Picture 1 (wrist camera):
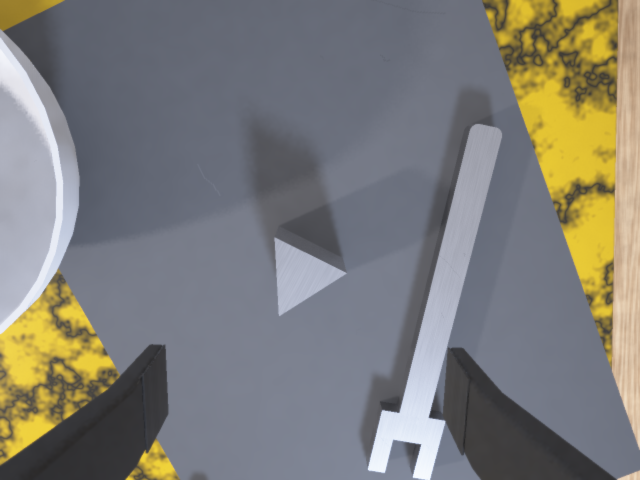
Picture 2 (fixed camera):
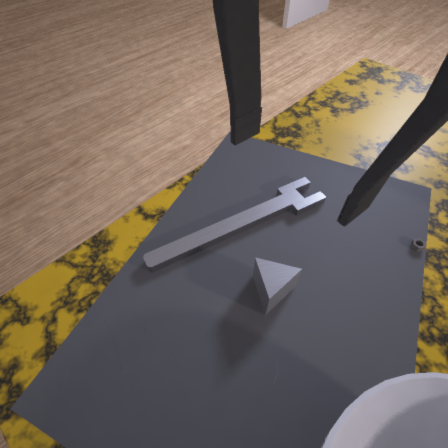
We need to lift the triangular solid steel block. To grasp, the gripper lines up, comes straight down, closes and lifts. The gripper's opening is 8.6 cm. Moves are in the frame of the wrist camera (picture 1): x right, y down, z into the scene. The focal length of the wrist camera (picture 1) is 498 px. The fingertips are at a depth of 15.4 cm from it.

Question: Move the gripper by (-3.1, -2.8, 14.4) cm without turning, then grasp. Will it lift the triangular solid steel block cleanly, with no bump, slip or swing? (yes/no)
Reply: no
